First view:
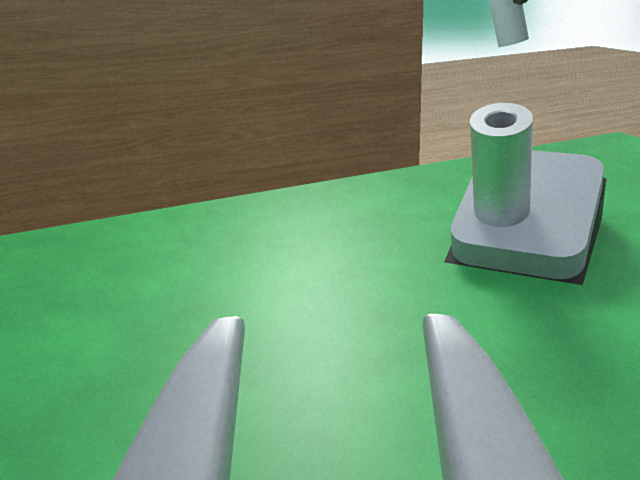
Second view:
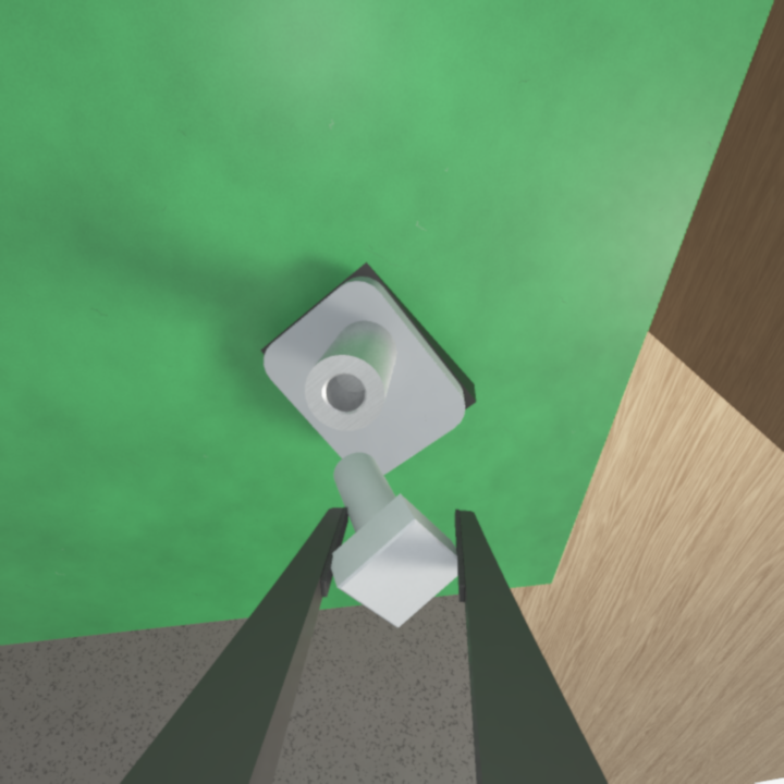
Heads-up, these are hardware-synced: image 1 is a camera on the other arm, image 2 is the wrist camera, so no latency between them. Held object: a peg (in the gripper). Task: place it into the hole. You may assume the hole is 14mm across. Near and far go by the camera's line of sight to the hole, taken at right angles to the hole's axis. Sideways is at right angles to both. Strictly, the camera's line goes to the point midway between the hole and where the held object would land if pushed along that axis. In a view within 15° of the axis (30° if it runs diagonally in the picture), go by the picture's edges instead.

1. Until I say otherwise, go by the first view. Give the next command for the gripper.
Tilt the peg's back end 11° to the right and 21° toward the viewer, pivoting on its leading end. Shift the peg 5.5 mm to the left and 14.8 mm toward the viewer. Then push it straight in.
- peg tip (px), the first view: (513, 42)
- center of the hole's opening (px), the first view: (501, 118)
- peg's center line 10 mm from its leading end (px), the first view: (509, 20)
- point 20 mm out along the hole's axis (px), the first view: (500, 80)
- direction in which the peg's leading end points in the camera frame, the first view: [0.28, 0.91, 0.30]
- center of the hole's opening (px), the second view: (344, 394)
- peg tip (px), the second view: (355, 472)
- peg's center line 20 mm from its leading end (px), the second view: (375, 512)
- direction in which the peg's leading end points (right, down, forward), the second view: [-0.33, -0.40, 0.86]
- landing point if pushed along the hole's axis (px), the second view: (368, 430)
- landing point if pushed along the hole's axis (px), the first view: (513, 101)

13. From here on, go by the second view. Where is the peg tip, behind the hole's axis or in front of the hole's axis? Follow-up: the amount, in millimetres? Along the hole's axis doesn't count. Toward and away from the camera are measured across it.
9.7 mm behind

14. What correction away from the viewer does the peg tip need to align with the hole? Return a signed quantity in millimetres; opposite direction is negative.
-9.7
